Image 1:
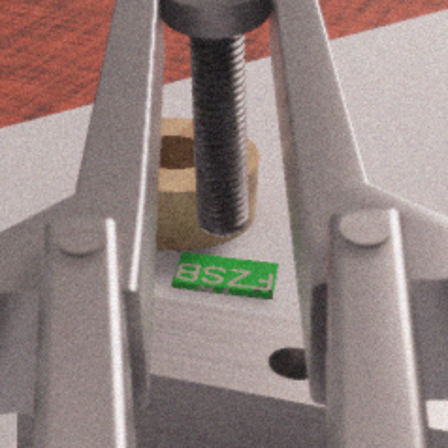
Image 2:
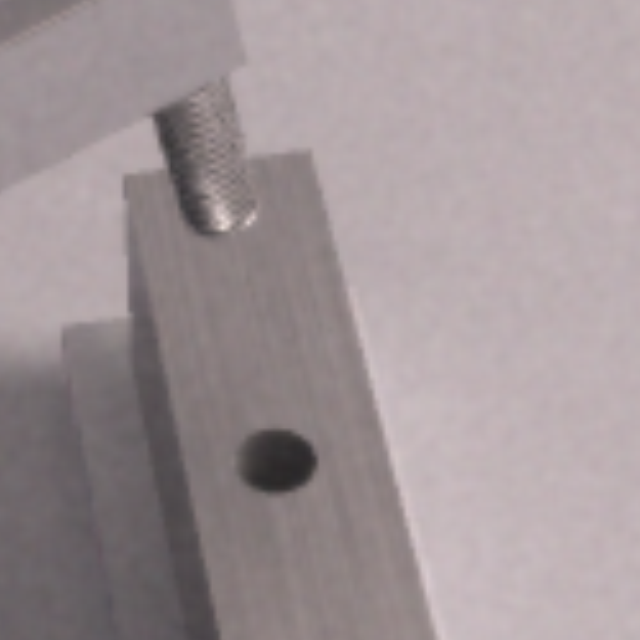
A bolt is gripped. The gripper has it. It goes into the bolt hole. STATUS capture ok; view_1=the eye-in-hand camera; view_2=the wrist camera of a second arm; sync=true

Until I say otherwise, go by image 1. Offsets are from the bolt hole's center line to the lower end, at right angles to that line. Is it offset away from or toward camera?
Toward

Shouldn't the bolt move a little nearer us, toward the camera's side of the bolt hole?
No

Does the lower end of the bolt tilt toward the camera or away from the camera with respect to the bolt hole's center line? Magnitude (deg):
Away, 11°

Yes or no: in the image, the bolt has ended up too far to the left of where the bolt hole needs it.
Yes

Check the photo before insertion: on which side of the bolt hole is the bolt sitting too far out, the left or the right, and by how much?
The left, 13 mm

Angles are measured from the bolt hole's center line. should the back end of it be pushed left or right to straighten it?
right

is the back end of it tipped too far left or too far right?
left
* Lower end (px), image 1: [223, 220]
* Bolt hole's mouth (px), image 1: [295, 363]
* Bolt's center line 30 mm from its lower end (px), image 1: [217, 51]
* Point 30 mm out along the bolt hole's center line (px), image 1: [308, 193]
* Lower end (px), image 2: [221, 210]
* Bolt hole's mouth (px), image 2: [275, 460]
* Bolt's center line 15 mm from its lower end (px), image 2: [190, 102]
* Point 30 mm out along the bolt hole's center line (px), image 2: [279, 262]
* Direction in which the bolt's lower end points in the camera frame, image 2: [0.23, 0.51, 0.83]
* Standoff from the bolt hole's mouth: 25 mm
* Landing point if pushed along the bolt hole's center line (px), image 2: [222, 377]
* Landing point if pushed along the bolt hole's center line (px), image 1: [215, 362]

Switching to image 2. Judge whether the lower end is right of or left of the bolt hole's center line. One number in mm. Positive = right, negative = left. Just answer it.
-6

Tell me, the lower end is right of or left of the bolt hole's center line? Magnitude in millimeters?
Left, 6 mm

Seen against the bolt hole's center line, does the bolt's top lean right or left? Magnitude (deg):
Left, 11°

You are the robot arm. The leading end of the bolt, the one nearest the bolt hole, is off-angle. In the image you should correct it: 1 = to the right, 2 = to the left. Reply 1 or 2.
2
